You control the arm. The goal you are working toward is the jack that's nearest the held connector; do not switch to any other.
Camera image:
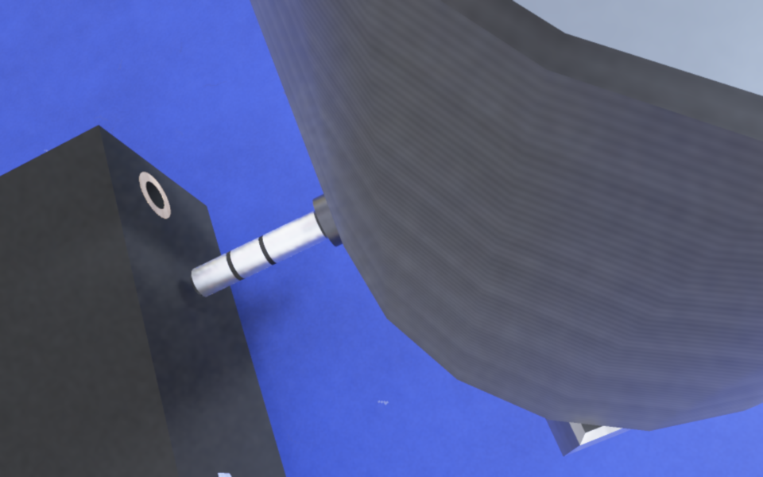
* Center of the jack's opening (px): [155, 195]
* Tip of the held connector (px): [196, 284]
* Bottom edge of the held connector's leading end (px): [201, 294]
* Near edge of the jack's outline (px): [149, 197]
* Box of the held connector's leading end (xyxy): [190, 274, 202, 294]
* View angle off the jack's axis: 69 deg
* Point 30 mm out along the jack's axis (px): [274, 135]
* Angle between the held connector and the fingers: 75 deg
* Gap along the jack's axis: 0.35 cm
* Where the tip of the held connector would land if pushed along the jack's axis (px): [181, 291]
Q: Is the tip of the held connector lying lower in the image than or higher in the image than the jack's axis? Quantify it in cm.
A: 2.08 cm lower
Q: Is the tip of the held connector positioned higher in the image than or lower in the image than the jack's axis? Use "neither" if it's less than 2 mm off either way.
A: Lower
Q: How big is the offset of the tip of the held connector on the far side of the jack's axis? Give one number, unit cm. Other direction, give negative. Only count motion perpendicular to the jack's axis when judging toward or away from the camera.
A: -1.24
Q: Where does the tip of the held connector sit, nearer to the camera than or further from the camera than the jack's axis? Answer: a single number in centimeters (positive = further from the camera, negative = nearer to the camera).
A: -1.24
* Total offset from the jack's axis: 2.42 cm
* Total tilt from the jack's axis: 0 deg
